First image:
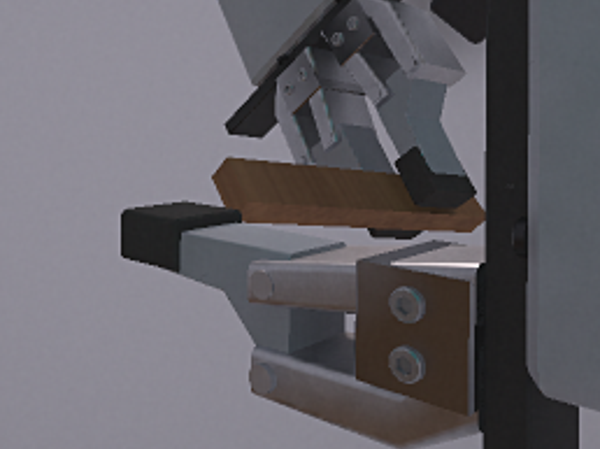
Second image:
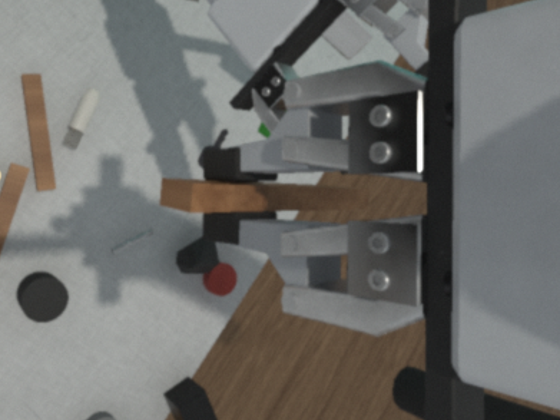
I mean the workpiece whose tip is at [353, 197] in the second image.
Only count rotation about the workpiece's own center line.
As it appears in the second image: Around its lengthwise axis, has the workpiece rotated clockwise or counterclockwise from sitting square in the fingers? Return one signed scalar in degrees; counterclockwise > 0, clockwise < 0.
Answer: -6.8

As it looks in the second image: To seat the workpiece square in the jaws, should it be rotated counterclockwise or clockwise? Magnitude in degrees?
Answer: 6.8° counterclockwise

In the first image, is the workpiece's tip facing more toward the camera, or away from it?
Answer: Toward

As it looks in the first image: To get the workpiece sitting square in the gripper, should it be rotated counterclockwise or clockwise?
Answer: Clockwise

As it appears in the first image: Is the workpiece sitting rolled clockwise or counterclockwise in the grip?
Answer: Counterclockwise
